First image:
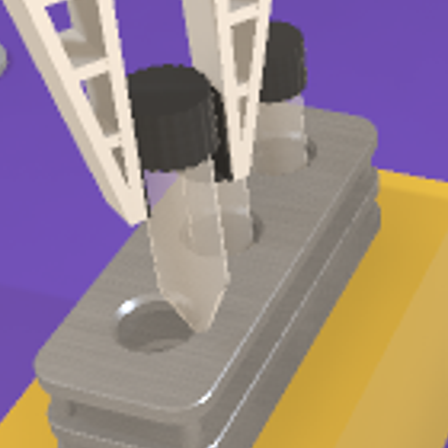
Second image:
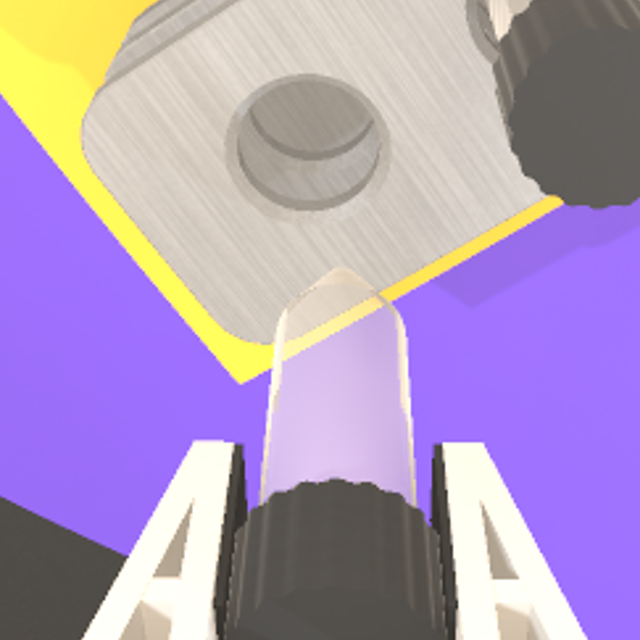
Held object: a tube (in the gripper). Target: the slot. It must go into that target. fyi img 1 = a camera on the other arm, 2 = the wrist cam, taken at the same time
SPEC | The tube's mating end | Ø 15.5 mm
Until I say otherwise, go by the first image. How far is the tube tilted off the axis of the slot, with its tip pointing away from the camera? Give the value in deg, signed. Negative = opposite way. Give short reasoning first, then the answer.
Tip at x=201, y=326
50 mm back along its center line: x=172, y=151
If it were straight, that would be at x=172, y=151
The difference has a component of 0.0 px closer to the camera
At about 2.76 px/mm, that's 0.0 / 2.76 = 0.0 mm
Its tail end leans asin(0.0 / 50) = 0° that way
Final answer: 0
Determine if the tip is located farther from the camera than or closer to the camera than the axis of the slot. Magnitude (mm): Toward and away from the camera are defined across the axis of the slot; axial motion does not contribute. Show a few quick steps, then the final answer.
The first image: tip at x=201, y=326, slot at x=155, y=321
The second image: tip at x=342, y=280, slot at x=307, y=152
Let g be the gap along the axis, d the offset away from the first image's camera, and s the offset to the right in the first image
s ≈ 10.0 mm
In the first image it looks -3.1 mm out along the axis: 0.75 g + 0.66 d - 0.01 s = -3.1
In the second image it looks 16.0 mm out along the axis: 0.42 g - 0.86 d + 0.28 s = 16.0
Solving: g = 6.6 mm, d = -12.1 mm
Final answer: 12.1 mm closer
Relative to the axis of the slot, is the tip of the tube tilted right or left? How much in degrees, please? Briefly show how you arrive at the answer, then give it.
Tip at x=201, y=326
50 mm back along its center line: x=172, y=151
If it were straight, that would be at x=172, y=151
The difference has a component of 0.0 px left
At about 4.91 px/mm, that's 0.0 / 4.91 = 0.0 mm
Its tail end leans asin(0.0 / 50) = 0° that way
Final answer: 0 deg
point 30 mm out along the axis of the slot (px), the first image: x=137, y=224
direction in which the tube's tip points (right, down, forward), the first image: [-0.02, 0.77, 0.64]
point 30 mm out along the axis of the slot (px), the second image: x=297, y=269
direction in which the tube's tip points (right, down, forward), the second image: [-0.02, -0.38, 0.93]
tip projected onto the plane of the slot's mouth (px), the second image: x=342, y=254
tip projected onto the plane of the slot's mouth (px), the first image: x=204, y=347
